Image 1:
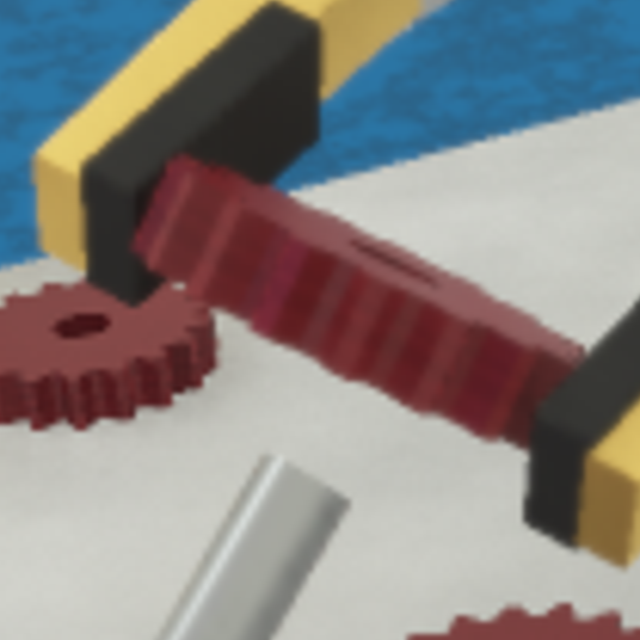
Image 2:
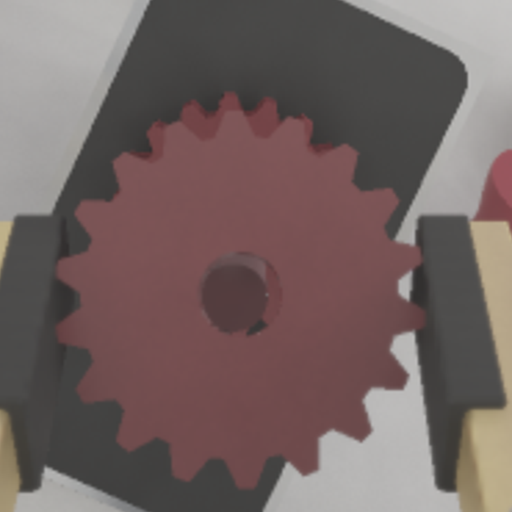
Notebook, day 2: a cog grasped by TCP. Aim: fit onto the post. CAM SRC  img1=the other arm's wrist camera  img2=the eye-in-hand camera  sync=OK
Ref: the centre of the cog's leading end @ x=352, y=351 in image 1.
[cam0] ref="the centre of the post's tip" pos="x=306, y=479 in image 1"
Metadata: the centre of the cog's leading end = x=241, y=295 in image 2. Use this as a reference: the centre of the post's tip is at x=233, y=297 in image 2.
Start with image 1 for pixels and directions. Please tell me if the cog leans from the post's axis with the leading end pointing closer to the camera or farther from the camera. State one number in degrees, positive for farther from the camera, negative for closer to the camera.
15
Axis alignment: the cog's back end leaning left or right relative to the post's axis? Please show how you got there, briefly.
Leading end at x=352, y=351
10 mm back along its center line: x=398, y=252
If it were straight, that would be at x=406, y=258
The difference has a component of 9.3 px left
At about 11.02 px/mm, that's 9.3 / 11.02 = 0.8 mm
Its back end leans asin(0.8 / 10) = 5° that way, so its leading end points right
So: left
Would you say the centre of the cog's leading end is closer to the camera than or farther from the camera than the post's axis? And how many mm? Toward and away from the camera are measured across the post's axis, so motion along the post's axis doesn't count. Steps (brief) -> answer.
Image 1: leading end at x=352, y=351, post at x=306, y=479
Image 2: leading end at x=241, y=295, post at x=233, y=297
Let g be the gap along the axis, d the offset away from image 1's camera, and s the offset to the right in image 1
s ≈ -2.3 mm
In image 1 it looks 12.2 mm out along the axis: 0.99 g - 0.11 d = 12.2
In image 2 it looks -0.3 mm out along the axis: 0.26 g + 0.89 d + 0.38 s = -0.3
Solving: g = 12.0 mm, d = -2.9 mm
So: 2.9 mm closer
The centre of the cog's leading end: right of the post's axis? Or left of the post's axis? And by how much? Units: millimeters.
2.3 mm left
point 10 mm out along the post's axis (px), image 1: x=360, y=386
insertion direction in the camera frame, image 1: [-0.49, 0.87, -0.07]
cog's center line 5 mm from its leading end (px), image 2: x=240, y=294
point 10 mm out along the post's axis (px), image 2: x=233, y=318
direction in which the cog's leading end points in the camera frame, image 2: [0.00, 0.20, 0.98]
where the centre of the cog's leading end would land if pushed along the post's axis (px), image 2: x=241, y=272
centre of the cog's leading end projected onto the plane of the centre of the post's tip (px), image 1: x=286, y=463
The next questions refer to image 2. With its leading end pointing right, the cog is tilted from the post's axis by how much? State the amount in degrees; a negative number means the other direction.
1
